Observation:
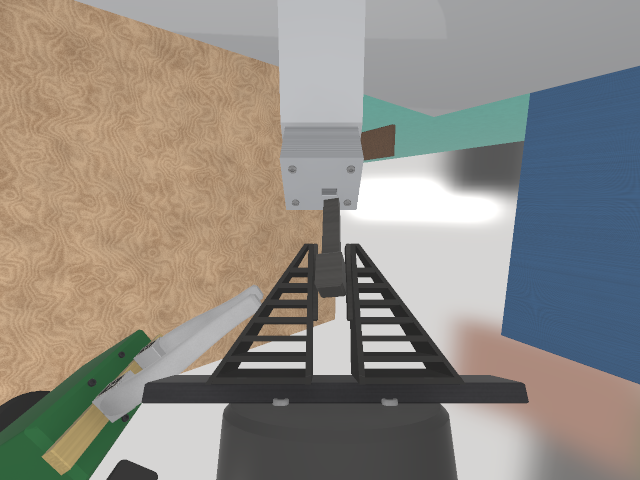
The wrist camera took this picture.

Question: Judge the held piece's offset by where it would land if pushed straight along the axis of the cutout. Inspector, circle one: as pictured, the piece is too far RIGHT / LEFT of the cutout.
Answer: Right
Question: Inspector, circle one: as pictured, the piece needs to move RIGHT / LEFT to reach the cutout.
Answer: Left
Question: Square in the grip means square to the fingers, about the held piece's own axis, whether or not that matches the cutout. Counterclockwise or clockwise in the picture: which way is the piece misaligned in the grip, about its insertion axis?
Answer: counterclockwise
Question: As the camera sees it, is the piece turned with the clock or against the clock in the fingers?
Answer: against
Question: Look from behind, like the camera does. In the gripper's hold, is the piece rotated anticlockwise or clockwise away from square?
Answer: It's rotated anticlockwise by 13.1 degrees.
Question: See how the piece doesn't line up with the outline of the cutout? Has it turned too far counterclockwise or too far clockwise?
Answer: counterclockwise
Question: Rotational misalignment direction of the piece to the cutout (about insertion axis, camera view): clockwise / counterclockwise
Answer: counterclockwise
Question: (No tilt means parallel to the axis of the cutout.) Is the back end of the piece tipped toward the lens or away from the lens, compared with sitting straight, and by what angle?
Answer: Away from the lens, 2.2°
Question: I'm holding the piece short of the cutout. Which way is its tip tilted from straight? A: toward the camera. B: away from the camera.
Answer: A
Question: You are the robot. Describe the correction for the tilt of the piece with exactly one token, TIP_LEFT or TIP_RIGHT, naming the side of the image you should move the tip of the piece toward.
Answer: TIP_LEFT
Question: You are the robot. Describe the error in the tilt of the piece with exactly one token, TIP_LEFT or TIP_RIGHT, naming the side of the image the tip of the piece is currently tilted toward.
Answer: TIP_RIGHT
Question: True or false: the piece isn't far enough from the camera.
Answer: True
